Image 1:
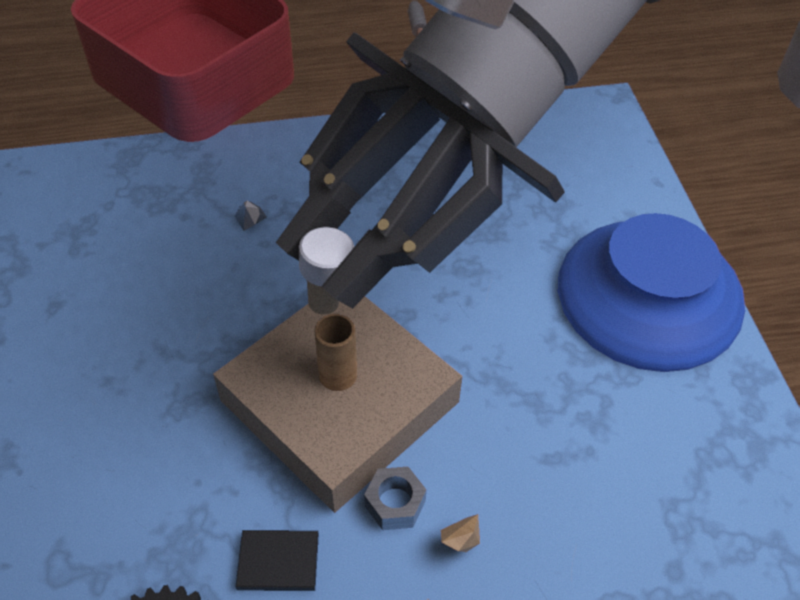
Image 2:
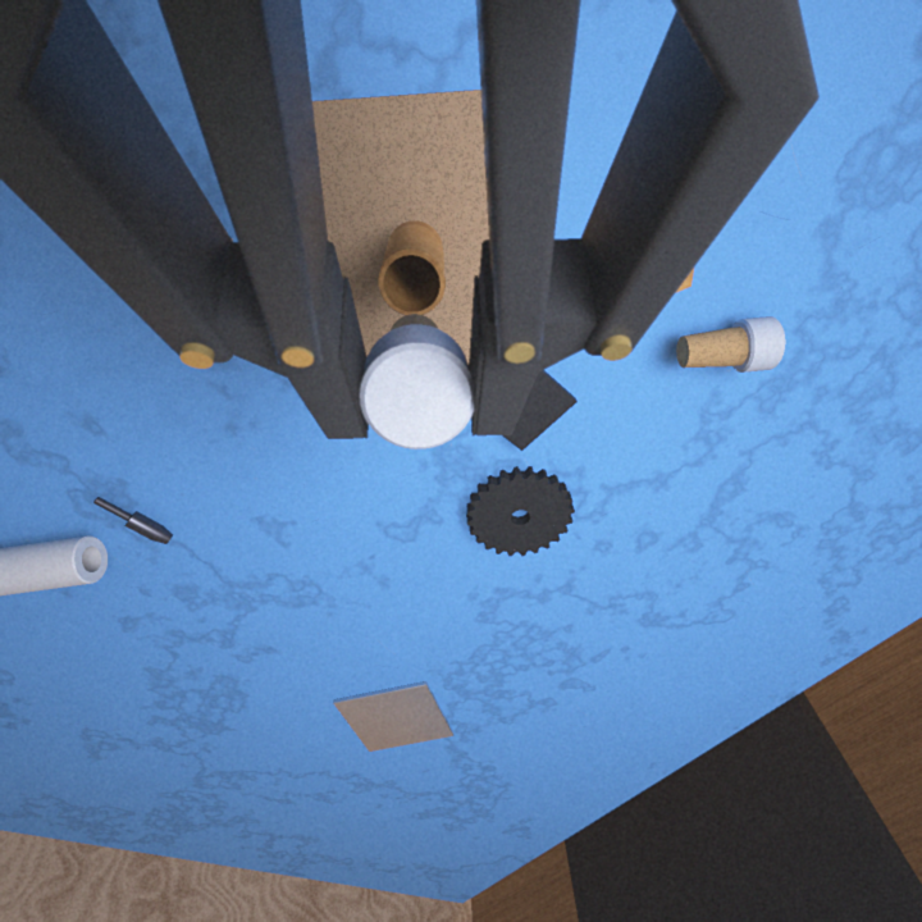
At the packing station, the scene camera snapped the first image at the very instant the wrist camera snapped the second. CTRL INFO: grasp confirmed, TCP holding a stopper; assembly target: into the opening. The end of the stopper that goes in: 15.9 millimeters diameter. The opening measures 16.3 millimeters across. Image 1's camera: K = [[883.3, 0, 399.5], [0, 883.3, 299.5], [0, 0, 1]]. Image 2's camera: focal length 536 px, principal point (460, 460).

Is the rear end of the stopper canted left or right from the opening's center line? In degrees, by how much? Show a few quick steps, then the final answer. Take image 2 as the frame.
Tip at (415, 340)
30 mm back along its center line: (417, 386)
If it were straight, that would be at (411, 396)
The difference has a component of 5.4 px right
At about 4.91 px/mm, that's 5.4 / 4.91 = 1.1 mm
Its rear end leans asin(1.1 / 30) = 2° that way, so its tip points left
So: right, 2°
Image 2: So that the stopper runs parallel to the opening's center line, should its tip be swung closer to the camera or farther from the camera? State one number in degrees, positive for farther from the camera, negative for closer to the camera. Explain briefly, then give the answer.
Tip at (415, 340)
30 mm back along its center line: (417, 386)
If it were straight, that would be at (411, 396)
The difference has a component of 11.0 px closer to the camera
At about 4.36 px/mm, that's 11.0 / 4.36 = 2.5 mm
Its rear end leans asin(2.5 / 30) = 5° that way, so its tip points farther from the camera
So: -5
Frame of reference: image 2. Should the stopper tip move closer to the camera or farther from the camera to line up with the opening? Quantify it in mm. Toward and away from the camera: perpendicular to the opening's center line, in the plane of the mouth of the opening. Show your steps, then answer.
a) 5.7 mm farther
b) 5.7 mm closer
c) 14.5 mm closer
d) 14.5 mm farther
Image 2: tip at (415, 340), opening at (412, 284)
Image 1: tip at (323, 302), opening at (334, 329)
Let g be the gap along the axis, d the offset away from image 2's camera, and s the offset to the right in image 2
s ≈ 2.0 mm
In image 2 it looks 13.2 mm out along the axis: 0.29 g + 0.96 d - 0.02 s = 13.2
In image 1 it looks 12.2 mm out along the axis: 0.59 g - 0.39 d - 0.71 s = 12.2
Solving: g = 26.8 mm, d = 5.7 mm
So: b
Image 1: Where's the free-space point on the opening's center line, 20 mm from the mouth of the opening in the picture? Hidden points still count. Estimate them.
(332, 303)
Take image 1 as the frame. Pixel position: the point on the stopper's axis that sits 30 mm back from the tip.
(326, 257)
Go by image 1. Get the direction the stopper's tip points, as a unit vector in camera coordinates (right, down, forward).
[-0.11, 0.62, 0.78]
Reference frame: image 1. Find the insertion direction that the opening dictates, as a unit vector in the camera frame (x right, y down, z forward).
[-0.02, 0.61, 0.79]
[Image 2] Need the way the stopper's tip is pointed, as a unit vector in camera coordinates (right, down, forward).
[-0.09, -0.50, 0.86]
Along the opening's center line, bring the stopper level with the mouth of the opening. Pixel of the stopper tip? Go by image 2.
(417, 304)
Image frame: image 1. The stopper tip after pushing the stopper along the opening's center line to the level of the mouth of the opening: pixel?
(326, 338)
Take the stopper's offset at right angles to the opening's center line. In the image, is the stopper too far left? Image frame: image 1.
Yes
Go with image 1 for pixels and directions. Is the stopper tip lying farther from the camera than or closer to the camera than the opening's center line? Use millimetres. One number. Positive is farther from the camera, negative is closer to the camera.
-4.5
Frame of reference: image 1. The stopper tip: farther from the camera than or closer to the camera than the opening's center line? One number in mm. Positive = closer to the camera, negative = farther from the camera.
+4.5
